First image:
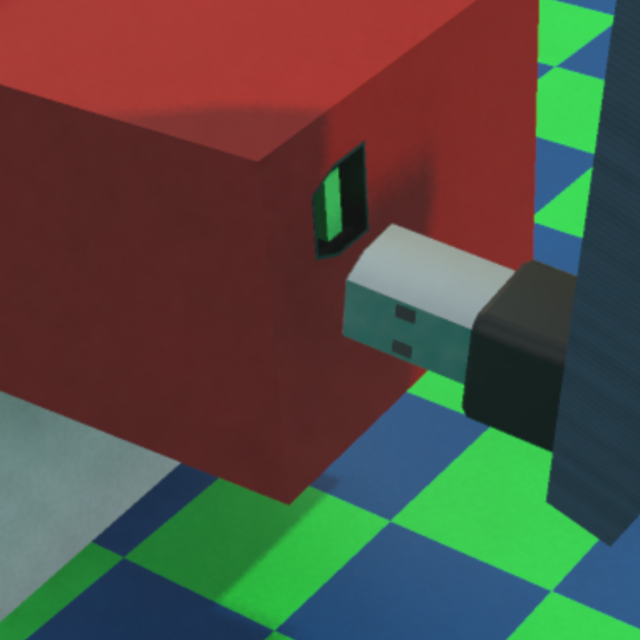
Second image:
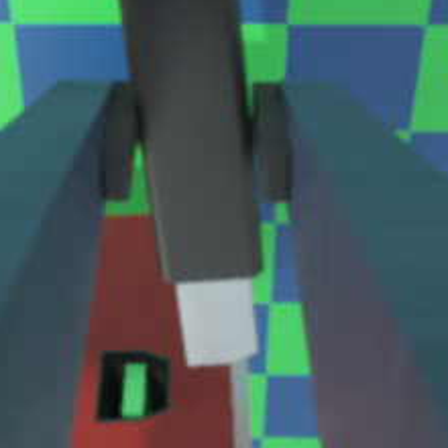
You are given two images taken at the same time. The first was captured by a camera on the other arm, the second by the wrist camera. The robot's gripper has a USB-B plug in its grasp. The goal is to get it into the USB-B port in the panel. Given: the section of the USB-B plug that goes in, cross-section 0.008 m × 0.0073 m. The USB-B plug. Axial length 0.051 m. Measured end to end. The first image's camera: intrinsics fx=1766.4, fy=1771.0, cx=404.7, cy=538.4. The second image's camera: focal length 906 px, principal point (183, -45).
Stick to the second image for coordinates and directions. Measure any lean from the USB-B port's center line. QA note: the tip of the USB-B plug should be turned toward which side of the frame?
Left
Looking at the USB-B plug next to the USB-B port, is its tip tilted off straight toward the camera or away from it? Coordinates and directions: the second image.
Its tip is tilted off toward the camera.
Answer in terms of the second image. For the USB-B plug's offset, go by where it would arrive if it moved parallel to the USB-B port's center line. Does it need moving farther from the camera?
Yes.
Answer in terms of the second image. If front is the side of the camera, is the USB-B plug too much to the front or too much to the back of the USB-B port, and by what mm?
Too much to the front, 2 mm.
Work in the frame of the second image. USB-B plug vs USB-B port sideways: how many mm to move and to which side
10 mm, left
